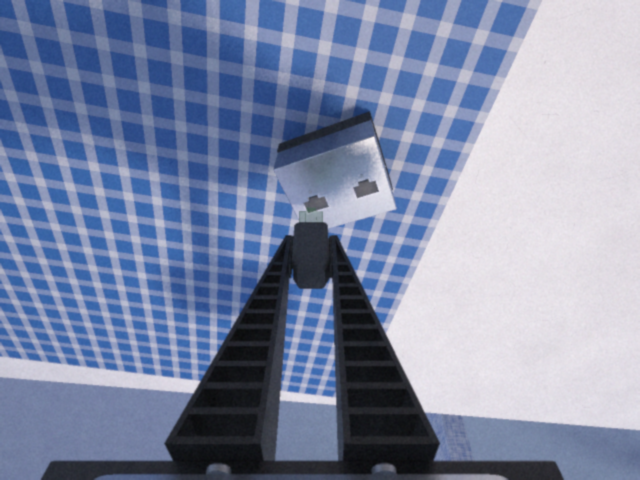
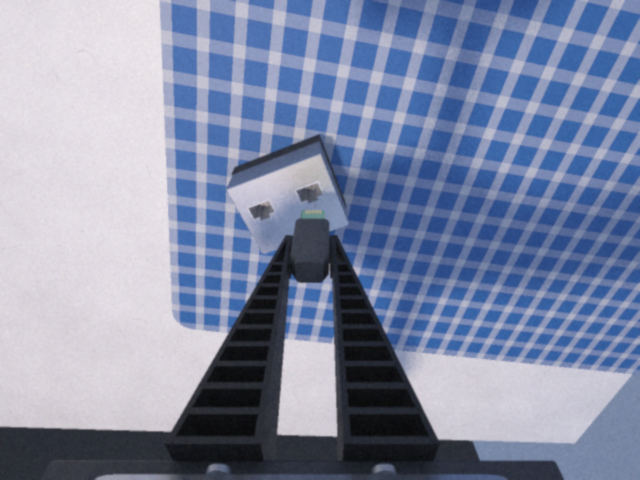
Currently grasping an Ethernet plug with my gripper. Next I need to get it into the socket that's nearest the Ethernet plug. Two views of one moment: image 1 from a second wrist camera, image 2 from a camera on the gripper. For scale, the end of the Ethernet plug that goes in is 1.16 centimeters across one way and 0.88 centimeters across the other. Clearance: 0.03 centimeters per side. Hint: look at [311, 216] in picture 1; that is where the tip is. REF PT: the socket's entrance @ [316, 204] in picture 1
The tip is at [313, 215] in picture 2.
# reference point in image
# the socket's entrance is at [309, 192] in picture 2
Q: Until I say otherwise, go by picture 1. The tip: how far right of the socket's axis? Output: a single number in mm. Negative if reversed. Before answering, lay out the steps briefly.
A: Tip at [311, 216], socket at [316, 204]
Gap along the axis ≈ 17.4 mm
Pushed straight in, it lands at [312, 197]
Its miss has a component of 4.1 px left
Scale that way ≈ 1.85 px/mm
Offset = 4.1 / 1.85 = 2.2 mm
So: -2.2
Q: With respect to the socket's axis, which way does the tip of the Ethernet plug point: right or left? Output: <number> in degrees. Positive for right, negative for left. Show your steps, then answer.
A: Tip at [311, 216]
30 mm back along its center line: [311, 254]
If it were straight, that would be at [307, 255]
The difference has a component of 3.4 px right
At about 2.29 px/mm, that's 3.4 / 2.29 = 1.5 mm
Its rear end leans asin(1.5 / 30) = 3° that way, so its tip points left
So: -3
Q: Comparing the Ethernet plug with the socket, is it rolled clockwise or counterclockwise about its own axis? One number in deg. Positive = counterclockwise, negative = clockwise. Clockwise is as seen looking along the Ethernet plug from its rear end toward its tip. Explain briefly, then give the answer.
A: Across its tip, its midline runs from [299, 216] to [322, 216]
Matched to the socket, that would run from [300, 219] to [321, 212]
So it's rolled about 21° clockwise
So: -21
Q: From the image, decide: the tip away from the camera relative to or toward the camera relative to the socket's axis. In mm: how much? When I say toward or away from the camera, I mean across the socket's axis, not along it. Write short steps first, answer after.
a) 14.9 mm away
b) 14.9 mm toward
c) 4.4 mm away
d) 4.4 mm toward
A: Picture 1: tip at [311, 216], socket at [316, 204]
Picture 2: tip at [313, 215], socket at [309, 192]
Let g be the gap along the axis, d the offset away from picture 1's camera, and s the offset to the right in picture 1
s ≈ -2.2 mm
In picture 1 it looks 5.9 mm out along the axis: 0.55 g + 0.84 d + 0.01 s = 5.9
In picture 2 it looks 11.4 mm out along the axis: 0.42 g - 0.9 d - 0.07 s = 11.4
Solving: g = 17.4 mm, d = -4.4 mm
So: d
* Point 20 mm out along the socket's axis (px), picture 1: [314, 226]
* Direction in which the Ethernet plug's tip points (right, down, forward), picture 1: [-0.02, -0.61, 0.79]
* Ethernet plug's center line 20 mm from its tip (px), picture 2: [312, 237]
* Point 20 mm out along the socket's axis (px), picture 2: [309, 209]
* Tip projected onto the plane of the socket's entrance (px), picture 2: [313, 200]
